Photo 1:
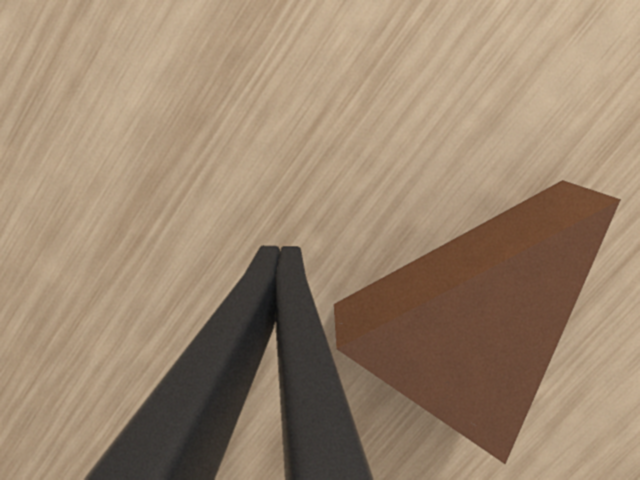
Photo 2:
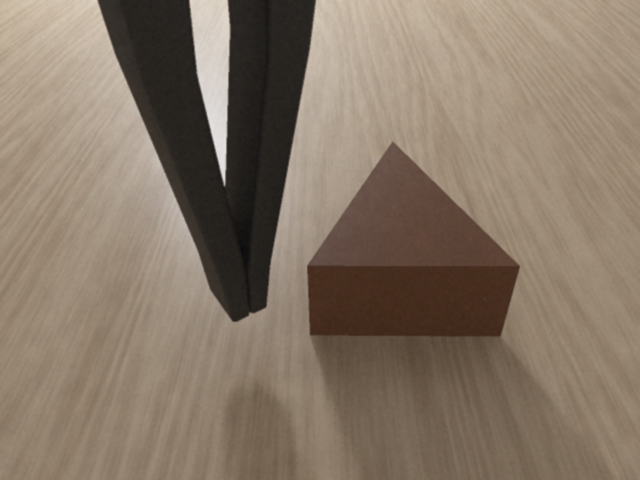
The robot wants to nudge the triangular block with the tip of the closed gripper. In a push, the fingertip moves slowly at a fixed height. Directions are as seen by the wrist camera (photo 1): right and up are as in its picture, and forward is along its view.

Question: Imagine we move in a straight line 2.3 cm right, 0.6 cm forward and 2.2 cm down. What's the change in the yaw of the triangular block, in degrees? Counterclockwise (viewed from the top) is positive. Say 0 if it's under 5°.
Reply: 23

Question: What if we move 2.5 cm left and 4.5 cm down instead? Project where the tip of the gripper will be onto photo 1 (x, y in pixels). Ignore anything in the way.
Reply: [189, 432]
